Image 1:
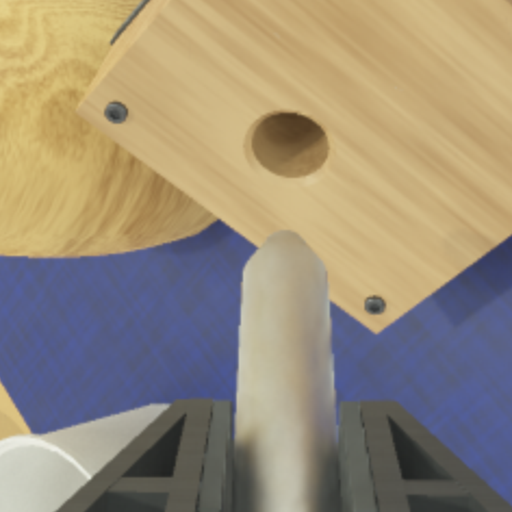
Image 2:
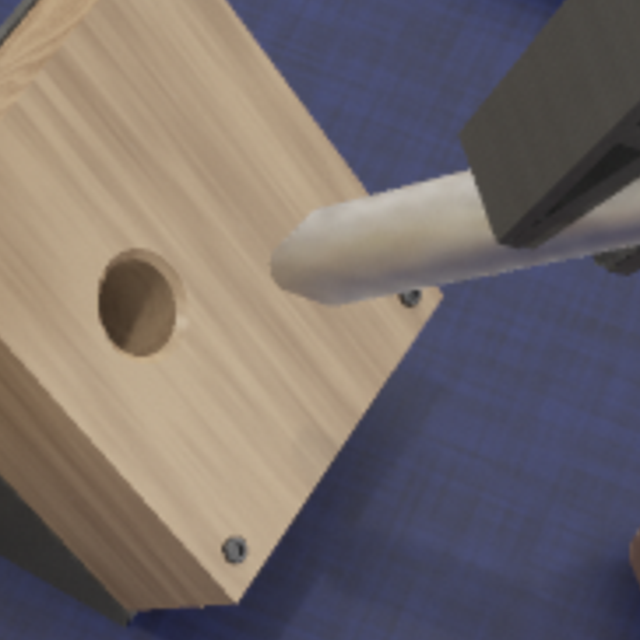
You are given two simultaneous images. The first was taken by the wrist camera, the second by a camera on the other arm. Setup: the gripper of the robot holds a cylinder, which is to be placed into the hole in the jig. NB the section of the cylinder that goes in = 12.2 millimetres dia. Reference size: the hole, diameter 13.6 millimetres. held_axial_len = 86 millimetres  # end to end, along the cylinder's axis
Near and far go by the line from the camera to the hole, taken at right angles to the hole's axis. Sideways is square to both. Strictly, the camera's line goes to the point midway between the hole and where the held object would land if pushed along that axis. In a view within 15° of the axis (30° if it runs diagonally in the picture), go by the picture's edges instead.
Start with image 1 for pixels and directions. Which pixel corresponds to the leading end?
(285, 245)
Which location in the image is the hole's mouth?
(289, 149)
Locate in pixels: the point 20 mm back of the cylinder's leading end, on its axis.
(285, 340)
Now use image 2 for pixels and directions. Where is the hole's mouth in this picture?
(143, 306)
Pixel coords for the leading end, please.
(285, 267)
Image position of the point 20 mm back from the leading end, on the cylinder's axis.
(410, 238)
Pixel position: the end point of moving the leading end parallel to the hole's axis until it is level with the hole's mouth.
(157, 304)
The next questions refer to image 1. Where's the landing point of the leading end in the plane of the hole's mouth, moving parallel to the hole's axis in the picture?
(303, 147)
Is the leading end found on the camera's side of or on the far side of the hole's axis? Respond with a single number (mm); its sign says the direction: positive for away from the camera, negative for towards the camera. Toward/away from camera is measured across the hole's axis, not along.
-0.9
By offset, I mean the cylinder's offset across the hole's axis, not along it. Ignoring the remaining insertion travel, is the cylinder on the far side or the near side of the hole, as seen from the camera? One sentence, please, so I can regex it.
It is on the near side.
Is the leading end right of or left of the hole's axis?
right
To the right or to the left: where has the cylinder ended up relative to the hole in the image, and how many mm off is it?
To the right, 2.3 mm
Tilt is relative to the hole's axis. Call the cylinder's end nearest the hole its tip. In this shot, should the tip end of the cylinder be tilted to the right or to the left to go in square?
It should be tilted to the right.
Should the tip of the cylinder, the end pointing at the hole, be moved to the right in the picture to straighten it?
Yes
